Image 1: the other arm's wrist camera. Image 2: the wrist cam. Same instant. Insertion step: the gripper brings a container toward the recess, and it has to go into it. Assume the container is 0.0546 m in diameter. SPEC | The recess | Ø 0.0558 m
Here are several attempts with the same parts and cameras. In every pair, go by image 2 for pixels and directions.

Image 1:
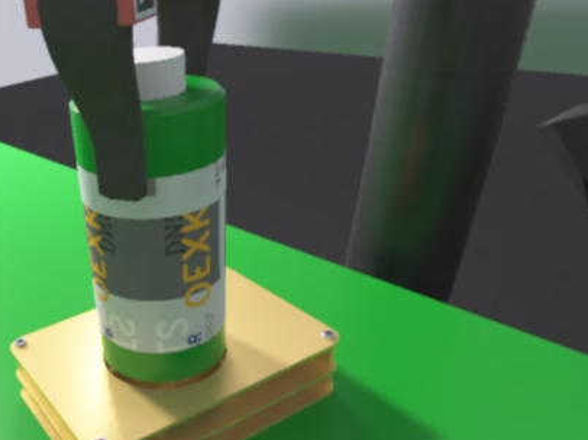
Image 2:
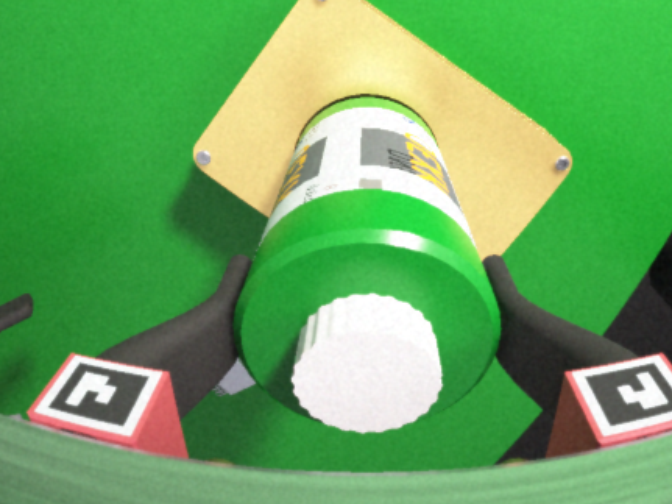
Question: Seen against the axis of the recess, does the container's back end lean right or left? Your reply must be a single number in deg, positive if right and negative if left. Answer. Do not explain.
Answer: 0
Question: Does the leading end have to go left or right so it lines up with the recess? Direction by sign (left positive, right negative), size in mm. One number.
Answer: 0
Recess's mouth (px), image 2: [366, 164]

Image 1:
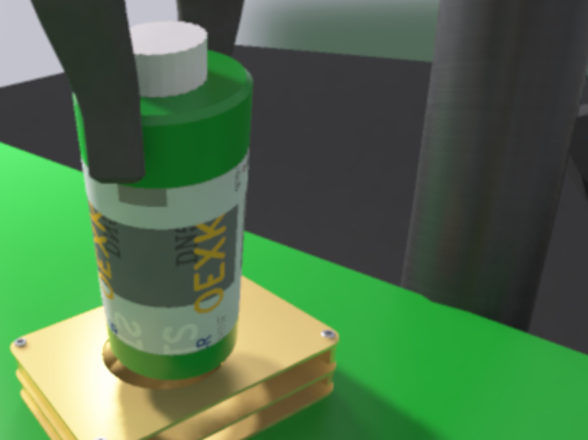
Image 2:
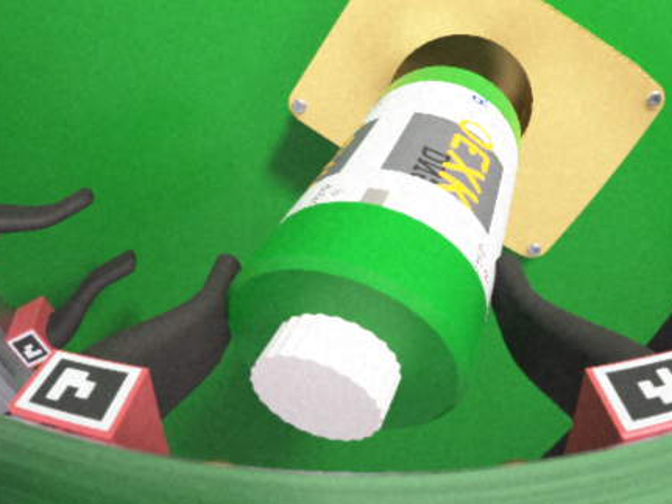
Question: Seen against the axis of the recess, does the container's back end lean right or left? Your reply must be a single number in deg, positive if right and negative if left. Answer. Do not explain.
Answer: -9
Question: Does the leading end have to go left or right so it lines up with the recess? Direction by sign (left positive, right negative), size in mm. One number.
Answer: -5
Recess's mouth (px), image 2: [460, 105]

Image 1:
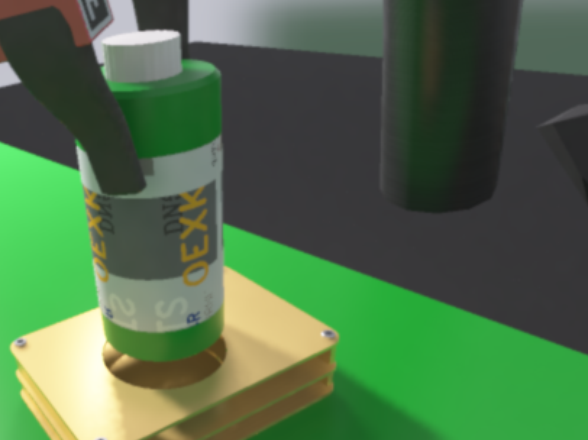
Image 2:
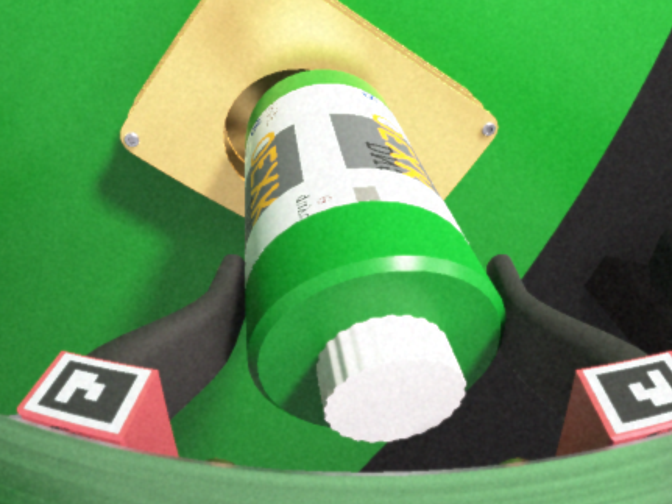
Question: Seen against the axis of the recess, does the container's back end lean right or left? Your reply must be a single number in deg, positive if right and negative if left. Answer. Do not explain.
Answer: 0
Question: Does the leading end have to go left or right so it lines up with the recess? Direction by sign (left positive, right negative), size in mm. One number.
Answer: 8
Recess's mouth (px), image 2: [297, 137]

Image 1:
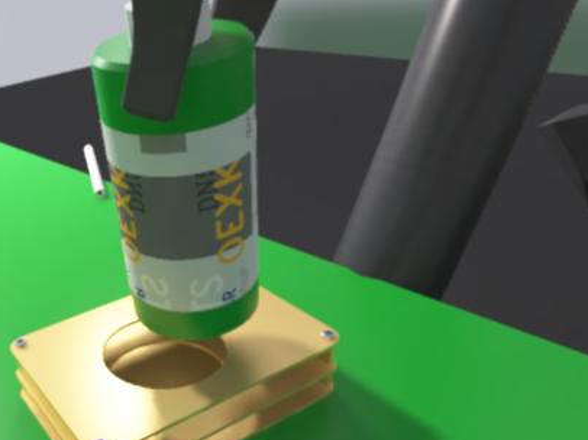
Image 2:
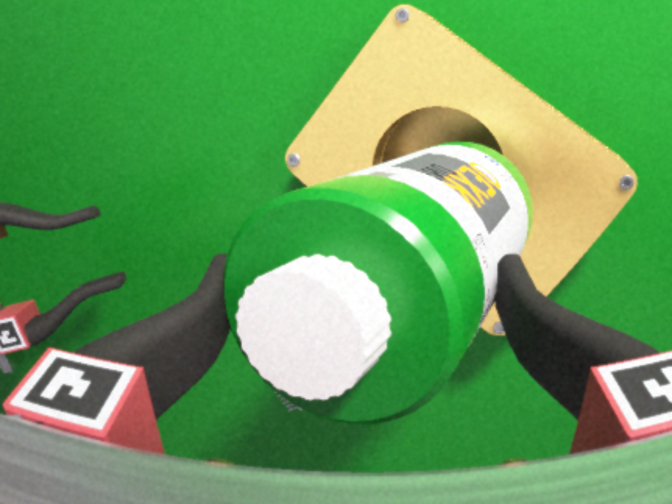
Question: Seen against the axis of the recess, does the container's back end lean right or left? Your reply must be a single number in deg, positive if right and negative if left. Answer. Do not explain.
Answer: -6
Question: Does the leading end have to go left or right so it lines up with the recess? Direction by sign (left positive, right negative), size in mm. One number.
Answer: 12
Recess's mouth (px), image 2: [437, 173]

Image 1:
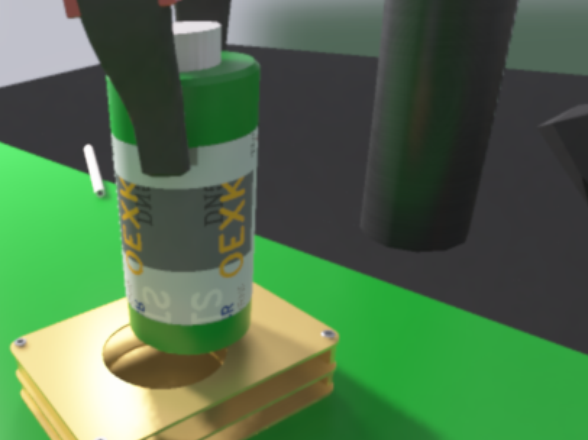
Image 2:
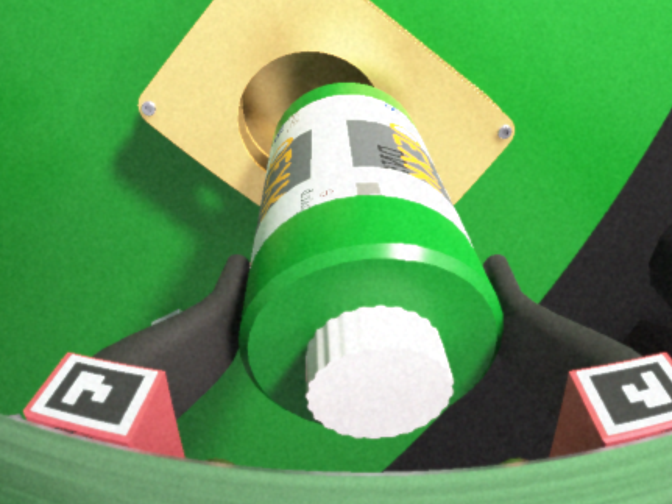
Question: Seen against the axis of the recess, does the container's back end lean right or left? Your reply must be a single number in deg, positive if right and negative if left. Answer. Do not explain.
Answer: 0
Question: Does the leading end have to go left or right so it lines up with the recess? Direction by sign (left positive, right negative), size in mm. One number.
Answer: 13
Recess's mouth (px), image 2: [310, 122]

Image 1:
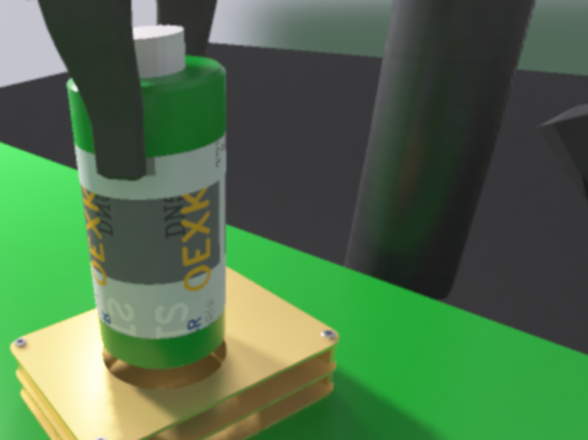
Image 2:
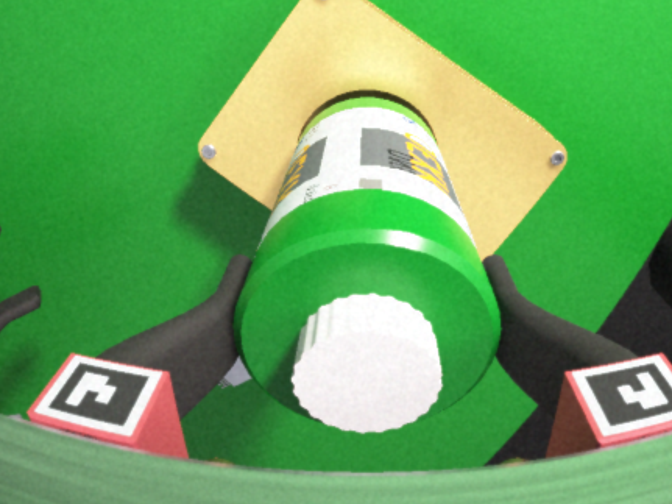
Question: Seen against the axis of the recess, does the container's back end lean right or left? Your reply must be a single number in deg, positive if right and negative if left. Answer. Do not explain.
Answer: 0
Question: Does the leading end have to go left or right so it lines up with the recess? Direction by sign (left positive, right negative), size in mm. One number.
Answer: 0
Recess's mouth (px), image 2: [367, 158]
